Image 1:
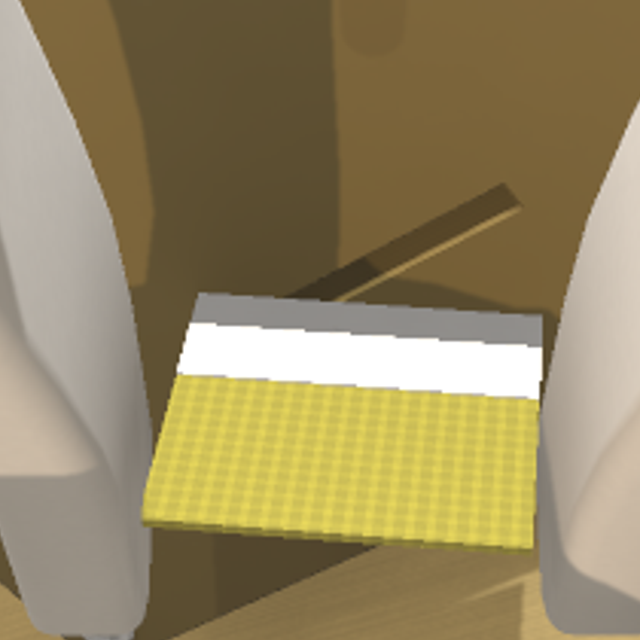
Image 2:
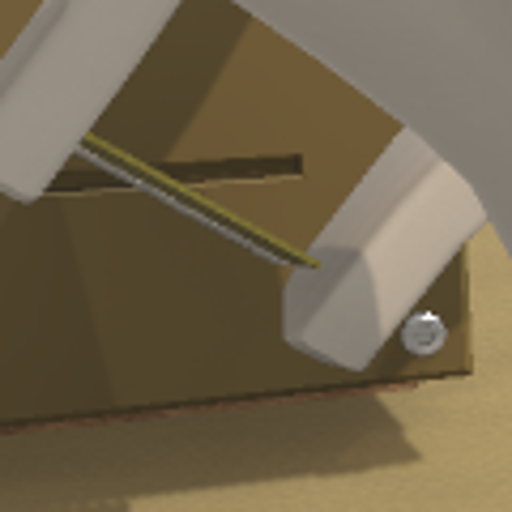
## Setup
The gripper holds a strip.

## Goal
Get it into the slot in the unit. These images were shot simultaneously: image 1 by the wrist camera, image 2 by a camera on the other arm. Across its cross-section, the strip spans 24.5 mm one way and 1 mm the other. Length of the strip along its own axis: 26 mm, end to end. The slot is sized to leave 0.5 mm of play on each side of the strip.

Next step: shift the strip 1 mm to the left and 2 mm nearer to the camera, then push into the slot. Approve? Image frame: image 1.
No. Swing the strip's rear end 4° to the right and 7° further from the camera, pivoting on its leading end. Roll it 35° anticlockwise, as seen from its rear end. Then make that move, and guide it straight in.
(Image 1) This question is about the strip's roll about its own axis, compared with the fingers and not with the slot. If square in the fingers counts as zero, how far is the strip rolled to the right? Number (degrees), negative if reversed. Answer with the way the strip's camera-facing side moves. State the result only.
+1
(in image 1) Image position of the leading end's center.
(369, 310)
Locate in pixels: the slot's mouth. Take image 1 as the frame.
(355, 277)
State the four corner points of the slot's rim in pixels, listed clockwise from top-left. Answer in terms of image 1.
(203, 342), (503, 187), (518, 207), (220, 360)
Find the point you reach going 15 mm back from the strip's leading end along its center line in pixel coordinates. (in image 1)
(349, 434)
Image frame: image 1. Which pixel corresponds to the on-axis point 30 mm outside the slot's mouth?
(340, 588)
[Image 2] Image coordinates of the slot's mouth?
(170, 175)
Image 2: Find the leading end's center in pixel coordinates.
(169, 199)
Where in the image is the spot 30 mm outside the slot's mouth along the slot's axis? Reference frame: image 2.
(206, 215)
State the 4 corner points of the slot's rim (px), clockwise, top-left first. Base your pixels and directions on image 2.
(34, 174), (300, 156), (301, 175), (35, 194)
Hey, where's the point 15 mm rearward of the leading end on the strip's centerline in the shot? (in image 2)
(187, 199)
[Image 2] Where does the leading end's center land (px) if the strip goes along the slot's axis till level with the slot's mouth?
(168, 198)
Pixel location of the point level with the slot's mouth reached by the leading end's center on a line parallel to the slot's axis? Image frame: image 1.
(370, 301)
